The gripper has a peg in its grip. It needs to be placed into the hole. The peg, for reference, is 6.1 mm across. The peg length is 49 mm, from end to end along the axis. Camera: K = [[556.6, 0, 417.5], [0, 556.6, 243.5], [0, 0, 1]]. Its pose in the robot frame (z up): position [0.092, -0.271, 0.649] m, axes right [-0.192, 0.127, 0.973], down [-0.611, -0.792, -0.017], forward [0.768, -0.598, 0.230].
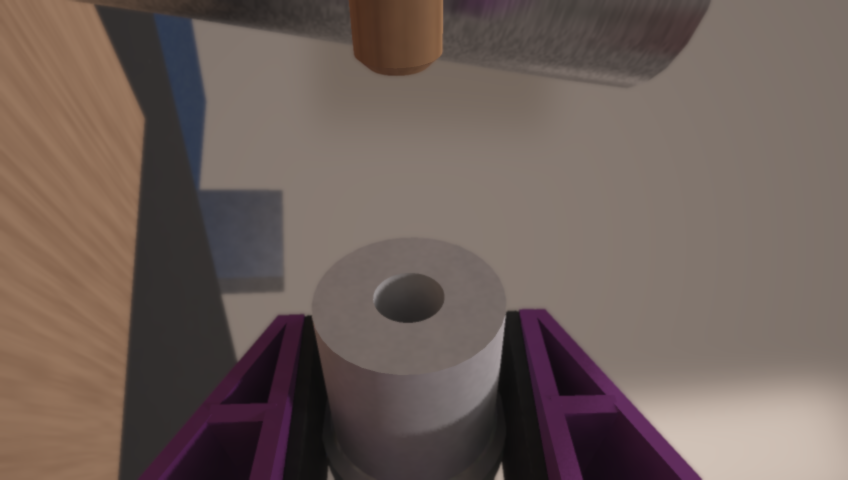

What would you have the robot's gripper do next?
It's lined up and straight, so push it straight in.

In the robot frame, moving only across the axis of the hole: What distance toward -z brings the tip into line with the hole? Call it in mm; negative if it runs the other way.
0.0

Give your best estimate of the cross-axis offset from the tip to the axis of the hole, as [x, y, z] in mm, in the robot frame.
[0.0, 0.0, 0.0]

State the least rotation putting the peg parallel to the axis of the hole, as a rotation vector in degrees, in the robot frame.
[0, 0, 0]
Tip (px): (398, 64)
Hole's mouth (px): (408, 296)
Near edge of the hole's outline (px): (410, 322)
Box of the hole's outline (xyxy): [373, 272, 444, 322]
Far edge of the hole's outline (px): (407, 273)
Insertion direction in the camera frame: [0.02, 0.78, 0.63]
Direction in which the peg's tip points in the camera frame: [0.02, 0.78, 0.63]
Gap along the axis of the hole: 22.3 mm
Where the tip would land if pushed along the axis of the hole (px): (408, 297)
